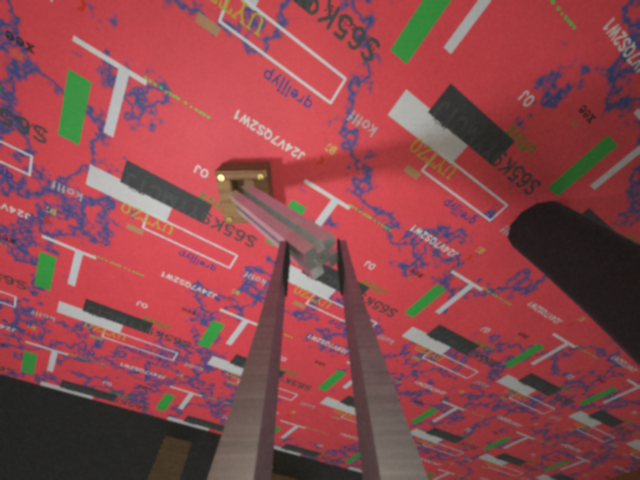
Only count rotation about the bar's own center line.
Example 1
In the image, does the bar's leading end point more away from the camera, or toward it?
Away

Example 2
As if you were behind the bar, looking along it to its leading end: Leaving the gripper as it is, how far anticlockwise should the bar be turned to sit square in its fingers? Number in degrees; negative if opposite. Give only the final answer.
-18

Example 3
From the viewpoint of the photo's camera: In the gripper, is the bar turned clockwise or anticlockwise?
Anticlockwise
